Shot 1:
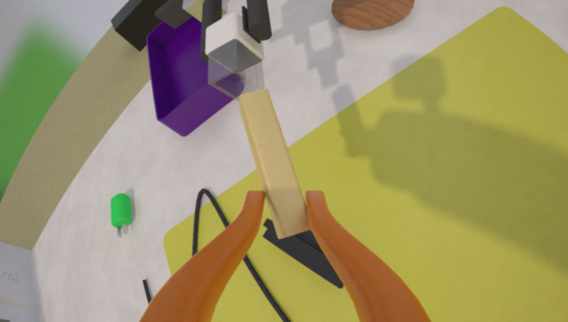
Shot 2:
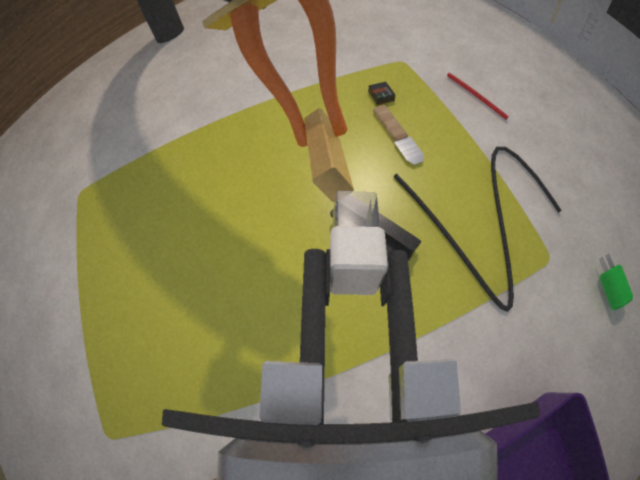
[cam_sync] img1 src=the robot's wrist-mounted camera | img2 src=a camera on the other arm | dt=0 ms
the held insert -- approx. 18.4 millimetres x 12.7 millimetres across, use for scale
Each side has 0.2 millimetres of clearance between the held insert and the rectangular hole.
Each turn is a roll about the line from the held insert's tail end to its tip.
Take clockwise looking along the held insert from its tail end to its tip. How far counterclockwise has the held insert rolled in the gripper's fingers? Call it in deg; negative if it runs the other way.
-7
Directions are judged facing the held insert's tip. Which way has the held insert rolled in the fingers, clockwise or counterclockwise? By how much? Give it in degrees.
counterclockwise, 7°
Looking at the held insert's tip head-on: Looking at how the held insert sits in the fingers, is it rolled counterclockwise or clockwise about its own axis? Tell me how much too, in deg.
counterclockwise, 7°
